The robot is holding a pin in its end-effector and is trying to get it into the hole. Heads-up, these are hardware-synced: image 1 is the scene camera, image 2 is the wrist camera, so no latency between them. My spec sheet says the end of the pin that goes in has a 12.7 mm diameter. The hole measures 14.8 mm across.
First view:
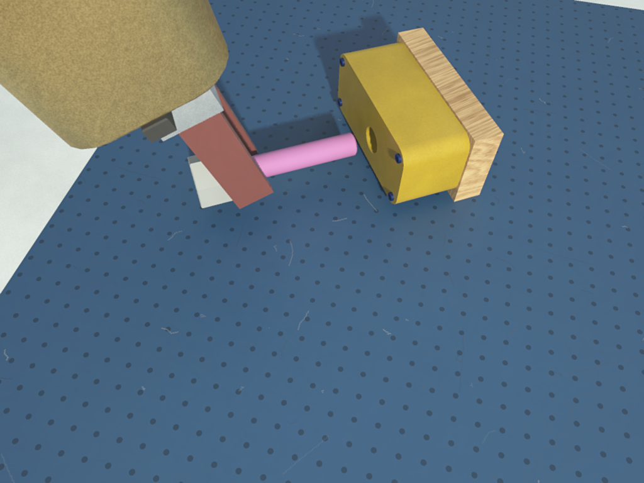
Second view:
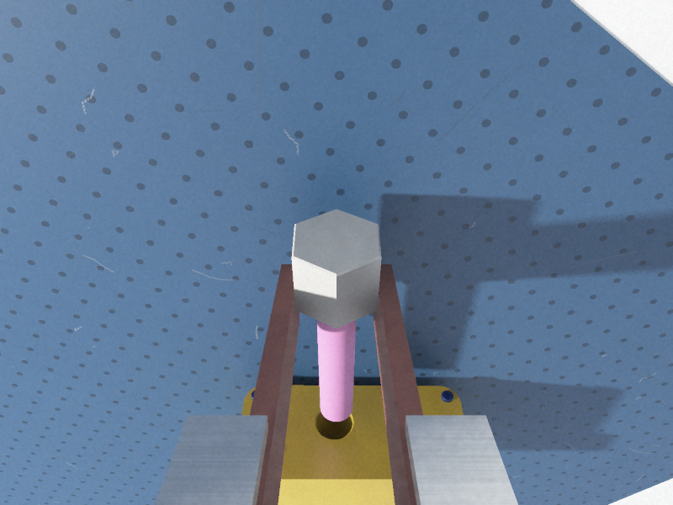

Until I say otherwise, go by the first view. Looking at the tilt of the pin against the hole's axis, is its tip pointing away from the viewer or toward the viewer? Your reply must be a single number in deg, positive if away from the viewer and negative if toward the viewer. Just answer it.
0.4
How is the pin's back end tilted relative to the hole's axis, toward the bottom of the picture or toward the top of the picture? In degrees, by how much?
down, 0.3°
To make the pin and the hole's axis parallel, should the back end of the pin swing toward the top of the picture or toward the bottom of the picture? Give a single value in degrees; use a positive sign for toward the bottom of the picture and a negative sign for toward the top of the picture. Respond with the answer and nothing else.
-0.3
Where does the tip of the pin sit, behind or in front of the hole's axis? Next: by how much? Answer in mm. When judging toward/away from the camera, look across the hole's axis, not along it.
behind, 0.5 mm
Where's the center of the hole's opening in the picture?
(371, 140)
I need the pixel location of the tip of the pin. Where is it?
(353, 143)
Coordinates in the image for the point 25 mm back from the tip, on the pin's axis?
(310, 154)
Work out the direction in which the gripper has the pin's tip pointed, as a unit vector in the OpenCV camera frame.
[0.94, -0.27, 0.21]
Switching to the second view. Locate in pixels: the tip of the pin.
(336, 408)
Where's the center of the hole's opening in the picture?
(334, 421)
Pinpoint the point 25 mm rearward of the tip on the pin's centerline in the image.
(336, 371)
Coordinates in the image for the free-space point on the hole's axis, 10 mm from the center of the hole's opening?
(334, 408)
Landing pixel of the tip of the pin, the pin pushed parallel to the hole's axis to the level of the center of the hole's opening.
(336, 421)
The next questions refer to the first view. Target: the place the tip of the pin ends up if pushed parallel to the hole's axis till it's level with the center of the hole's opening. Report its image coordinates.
(370, 139)
